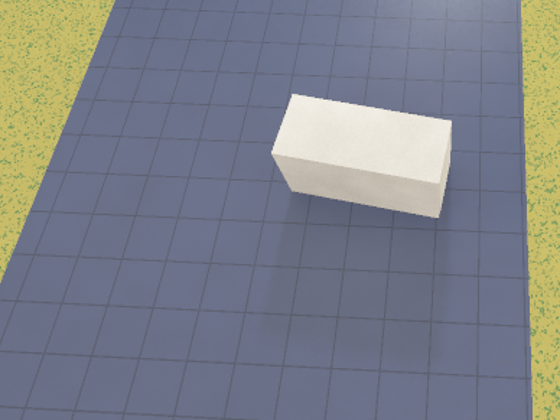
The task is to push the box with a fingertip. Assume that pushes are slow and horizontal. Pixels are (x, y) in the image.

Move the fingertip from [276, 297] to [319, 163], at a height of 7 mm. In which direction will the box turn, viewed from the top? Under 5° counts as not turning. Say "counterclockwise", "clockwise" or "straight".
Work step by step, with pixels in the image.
In the image, it goes mostly up.
The center of mass is at [367, 157]. Projected to the push's height, it's at [370, 169].
The push's line passes left of the center of mass.
Pushing up, left of the center of mass, turns it clockwise.
Answer: clockwise
